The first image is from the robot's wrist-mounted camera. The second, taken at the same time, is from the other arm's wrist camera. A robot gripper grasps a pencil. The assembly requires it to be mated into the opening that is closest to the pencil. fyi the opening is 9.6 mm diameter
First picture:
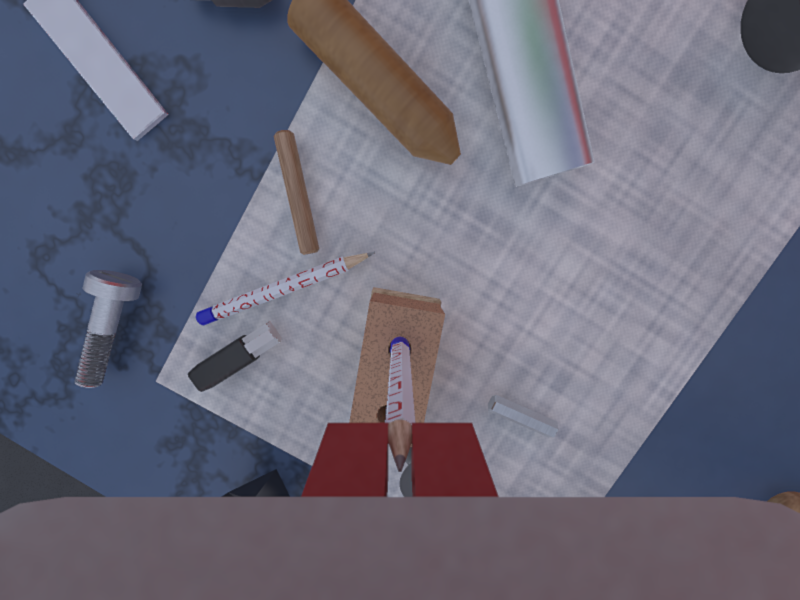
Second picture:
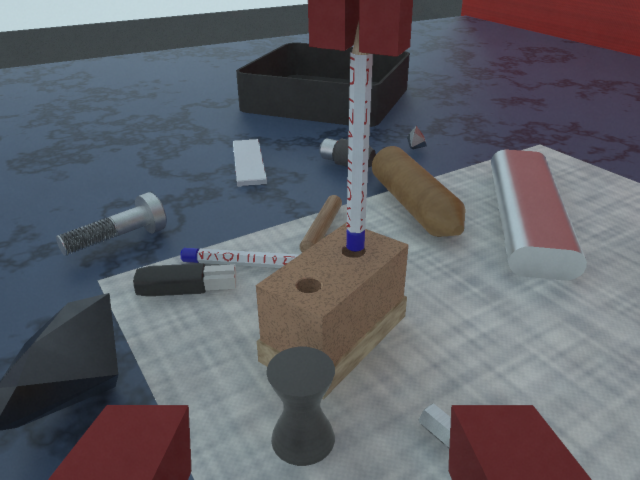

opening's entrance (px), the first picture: (400, 349)
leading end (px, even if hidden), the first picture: (399, 344)
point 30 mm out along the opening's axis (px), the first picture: (400, 372)
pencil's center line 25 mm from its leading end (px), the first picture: (399, 362)
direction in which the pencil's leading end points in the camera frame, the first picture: [0.00, -0.15, 0.99]
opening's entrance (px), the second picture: (353, 250)
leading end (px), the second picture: (355, 248)
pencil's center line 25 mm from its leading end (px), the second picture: (357, 195)
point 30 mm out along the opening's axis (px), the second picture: (355, 186)
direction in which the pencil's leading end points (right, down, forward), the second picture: [0.01, 0.85, 0.53]
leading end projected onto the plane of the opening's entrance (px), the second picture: (355, 248)
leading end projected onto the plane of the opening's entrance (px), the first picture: (399, 344)
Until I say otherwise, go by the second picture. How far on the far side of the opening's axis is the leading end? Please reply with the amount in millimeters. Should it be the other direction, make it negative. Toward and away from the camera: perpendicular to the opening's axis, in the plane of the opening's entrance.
1.9
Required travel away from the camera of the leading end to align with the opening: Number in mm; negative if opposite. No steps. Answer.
-1.9
